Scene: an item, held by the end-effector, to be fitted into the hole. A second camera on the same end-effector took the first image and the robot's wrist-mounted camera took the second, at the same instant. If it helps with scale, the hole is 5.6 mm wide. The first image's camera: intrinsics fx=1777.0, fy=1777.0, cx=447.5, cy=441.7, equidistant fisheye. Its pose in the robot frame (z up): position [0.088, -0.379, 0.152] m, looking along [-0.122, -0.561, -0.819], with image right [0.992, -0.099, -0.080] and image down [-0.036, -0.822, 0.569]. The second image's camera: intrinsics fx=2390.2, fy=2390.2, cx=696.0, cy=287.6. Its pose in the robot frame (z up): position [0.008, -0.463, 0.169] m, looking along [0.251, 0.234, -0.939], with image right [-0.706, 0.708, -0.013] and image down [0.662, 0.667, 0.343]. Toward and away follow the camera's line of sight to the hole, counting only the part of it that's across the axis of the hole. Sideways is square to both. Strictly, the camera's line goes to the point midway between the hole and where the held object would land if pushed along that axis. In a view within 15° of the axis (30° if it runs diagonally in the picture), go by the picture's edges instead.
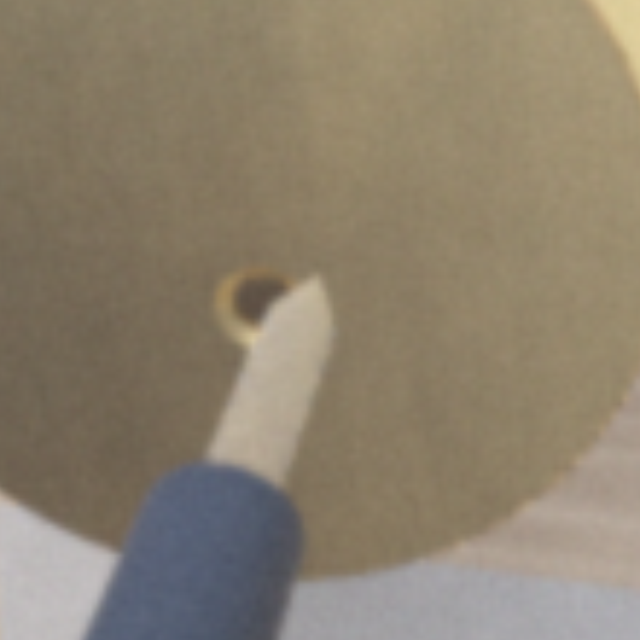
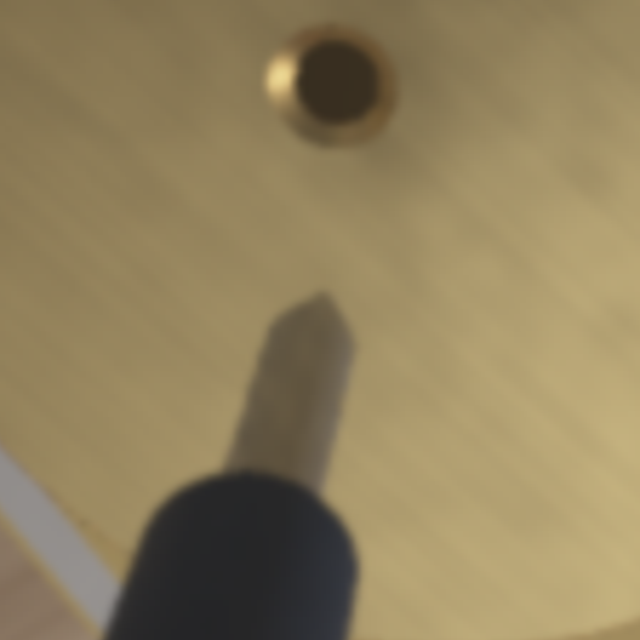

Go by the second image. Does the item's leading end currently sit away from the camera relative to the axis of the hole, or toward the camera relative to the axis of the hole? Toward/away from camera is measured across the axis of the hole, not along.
away

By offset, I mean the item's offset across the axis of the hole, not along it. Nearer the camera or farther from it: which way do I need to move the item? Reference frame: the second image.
Nearer the camera.

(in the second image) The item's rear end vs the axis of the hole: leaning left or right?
right

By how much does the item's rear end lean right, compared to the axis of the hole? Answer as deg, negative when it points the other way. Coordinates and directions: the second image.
3.4
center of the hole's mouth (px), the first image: (261, 309)
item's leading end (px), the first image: (316, 281)
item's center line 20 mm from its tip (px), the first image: (267, 410)
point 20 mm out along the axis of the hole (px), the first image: (218, 442)
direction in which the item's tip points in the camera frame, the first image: [0.11, -0.52, 0.85]
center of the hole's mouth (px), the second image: (334, 87)
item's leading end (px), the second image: (324, 296)
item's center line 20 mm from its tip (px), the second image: (285, 435)
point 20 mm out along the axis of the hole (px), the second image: (277, 182)
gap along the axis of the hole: 9.4 mm
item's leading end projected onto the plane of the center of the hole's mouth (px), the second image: (347, 246)
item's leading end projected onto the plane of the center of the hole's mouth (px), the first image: (333, 225)

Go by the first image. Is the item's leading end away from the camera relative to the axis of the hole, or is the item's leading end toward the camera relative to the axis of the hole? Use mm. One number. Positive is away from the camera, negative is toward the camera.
-10.0
